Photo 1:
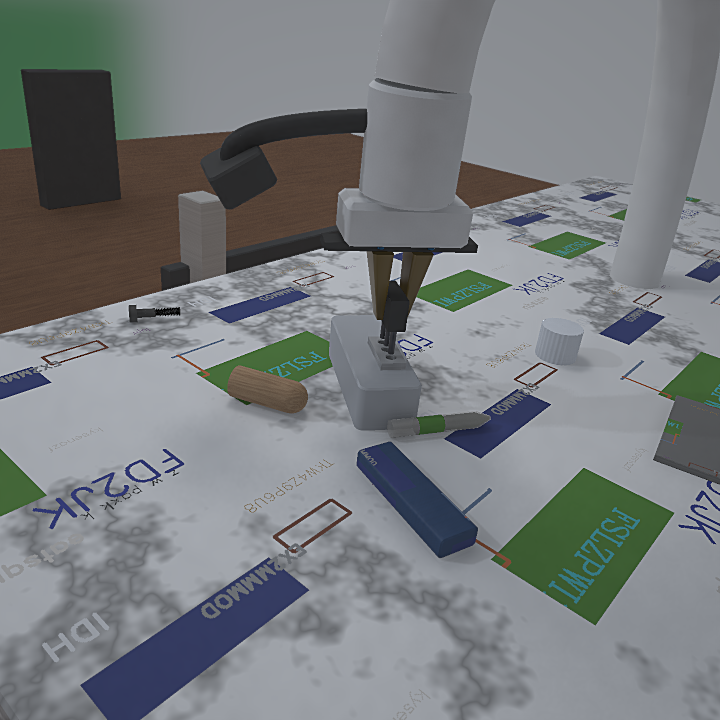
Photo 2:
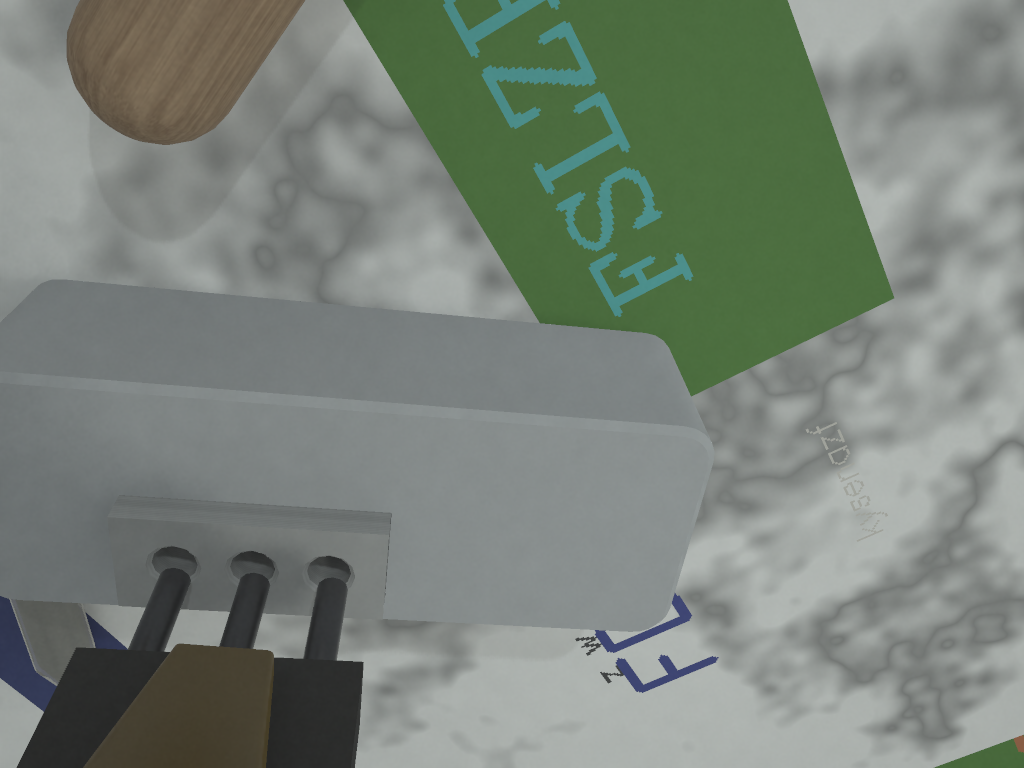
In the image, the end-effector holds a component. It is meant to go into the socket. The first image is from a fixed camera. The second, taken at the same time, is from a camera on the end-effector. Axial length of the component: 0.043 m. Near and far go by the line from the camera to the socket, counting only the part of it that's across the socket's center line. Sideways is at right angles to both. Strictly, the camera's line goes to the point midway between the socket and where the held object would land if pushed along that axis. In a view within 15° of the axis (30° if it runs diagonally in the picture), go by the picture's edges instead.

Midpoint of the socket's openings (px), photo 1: (386, 349)
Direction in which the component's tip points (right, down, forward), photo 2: [-0.05, -0.50, 0.86]
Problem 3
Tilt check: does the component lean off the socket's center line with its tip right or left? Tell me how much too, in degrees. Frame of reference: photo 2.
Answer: 0°
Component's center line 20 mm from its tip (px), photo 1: (389, 320)
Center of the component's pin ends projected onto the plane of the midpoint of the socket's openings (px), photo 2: (258, 571)
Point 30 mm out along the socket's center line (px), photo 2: (204, 731)
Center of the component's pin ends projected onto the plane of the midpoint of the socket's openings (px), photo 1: (386, 348)
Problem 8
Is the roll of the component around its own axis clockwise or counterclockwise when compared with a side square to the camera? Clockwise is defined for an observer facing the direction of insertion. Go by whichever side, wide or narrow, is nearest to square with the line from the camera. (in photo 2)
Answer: Counterclockwise
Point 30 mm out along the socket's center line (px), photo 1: (391, 311)
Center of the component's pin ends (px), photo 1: (386, 345)
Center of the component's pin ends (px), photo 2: (254, 584)
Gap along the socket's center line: 2.9 mm
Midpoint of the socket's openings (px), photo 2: (251, 571)
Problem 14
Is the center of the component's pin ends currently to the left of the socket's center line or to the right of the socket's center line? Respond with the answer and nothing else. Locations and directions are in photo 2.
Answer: Right
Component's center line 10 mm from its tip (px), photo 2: (240, 632)
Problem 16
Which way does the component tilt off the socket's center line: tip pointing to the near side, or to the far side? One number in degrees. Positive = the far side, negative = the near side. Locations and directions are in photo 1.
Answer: 0
